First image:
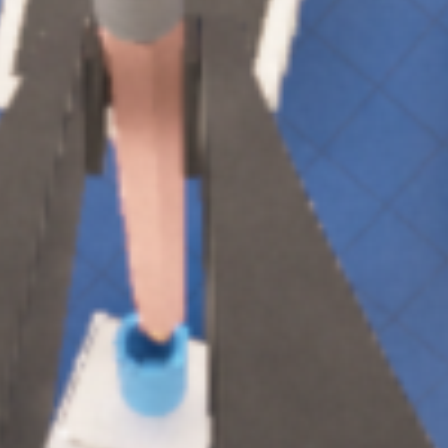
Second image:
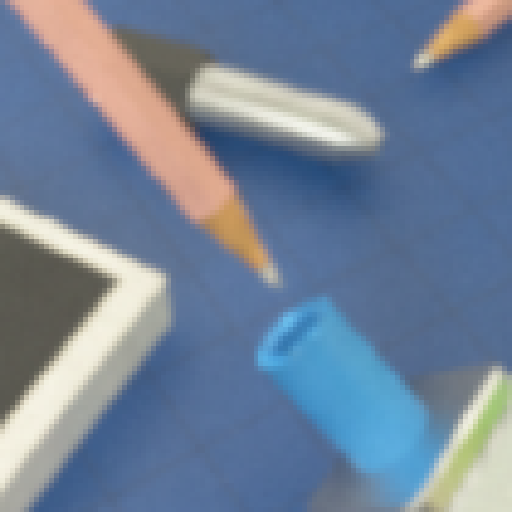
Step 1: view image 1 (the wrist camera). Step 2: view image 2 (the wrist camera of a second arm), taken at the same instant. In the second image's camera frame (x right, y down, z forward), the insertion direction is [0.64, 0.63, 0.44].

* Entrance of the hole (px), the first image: [150, 341]
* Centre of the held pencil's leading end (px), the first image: [162, 339]
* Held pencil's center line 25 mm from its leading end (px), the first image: [159, 302]
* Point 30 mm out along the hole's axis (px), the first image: [147, 283]
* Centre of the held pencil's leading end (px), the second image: [278, 284]
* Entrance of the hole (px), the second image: [292, 332]
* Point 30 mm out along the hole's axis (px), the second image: [176, 211]
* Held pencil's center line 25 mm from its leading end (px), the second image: [191, 177]
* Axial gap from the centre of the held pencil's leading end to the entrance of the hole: 8.1 mm
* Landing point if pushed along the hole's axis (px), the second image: [308, 317]
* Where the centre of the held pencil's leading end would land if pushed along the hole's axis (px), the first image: [162, 353]
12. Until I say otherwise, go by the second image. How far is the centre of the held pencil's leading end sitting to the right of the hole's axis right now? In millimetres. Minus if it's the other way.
3.9
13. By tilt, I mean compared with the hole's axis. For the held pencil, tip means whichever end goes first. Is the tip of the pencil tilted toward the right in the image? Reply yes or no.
no
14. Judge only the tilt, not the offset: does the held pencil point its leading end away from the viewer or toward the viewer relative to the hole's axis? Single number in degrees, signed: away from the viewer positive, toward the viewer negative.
4
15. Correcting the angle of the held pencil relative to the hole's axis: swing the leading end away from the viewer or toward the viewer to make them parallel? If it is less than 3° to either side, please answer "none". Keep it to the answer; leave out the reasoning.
Toward
